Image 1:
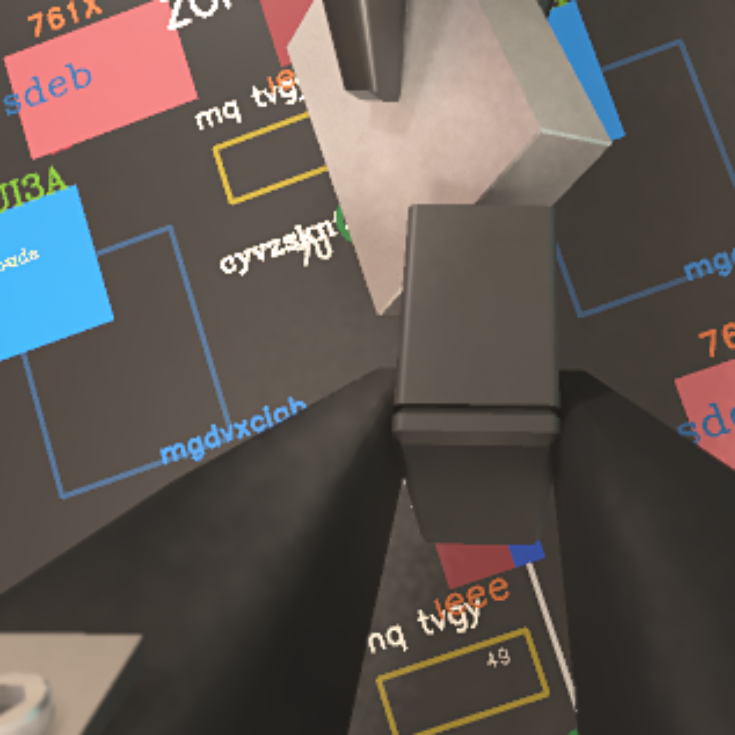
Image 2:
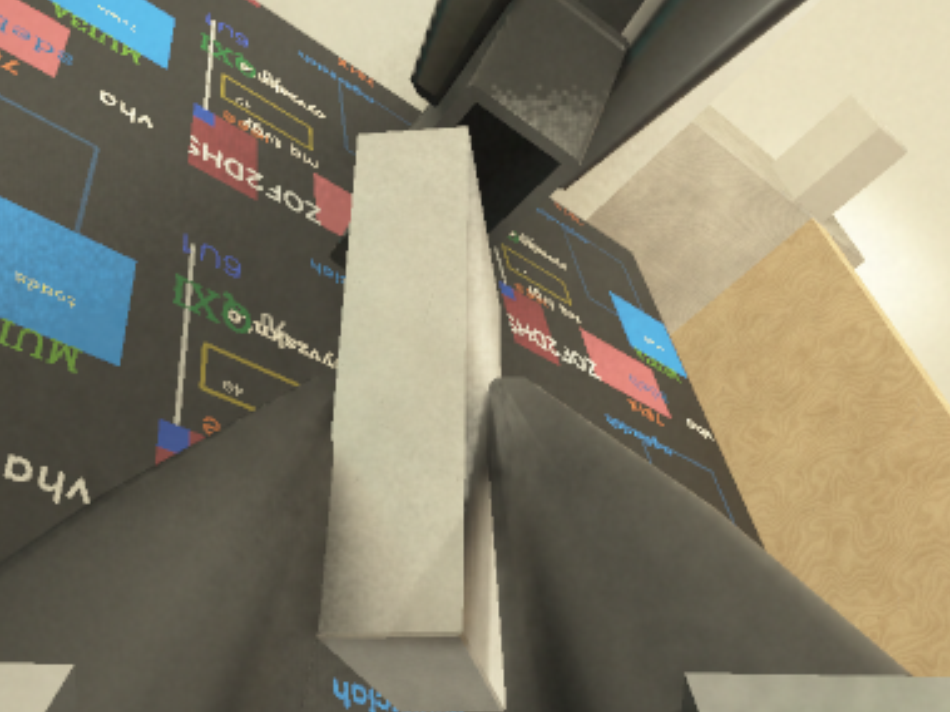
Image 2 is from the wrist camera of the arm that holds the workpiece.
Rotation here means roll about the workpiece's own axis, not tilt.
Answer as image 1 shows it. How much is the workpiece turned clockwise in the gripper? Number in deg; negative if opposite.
8

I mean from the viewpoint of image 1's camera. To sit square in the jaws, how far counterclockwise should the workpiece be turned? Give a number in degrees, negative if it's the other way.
8

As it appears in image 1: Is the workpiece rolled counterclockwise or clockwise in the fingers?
Clockwise
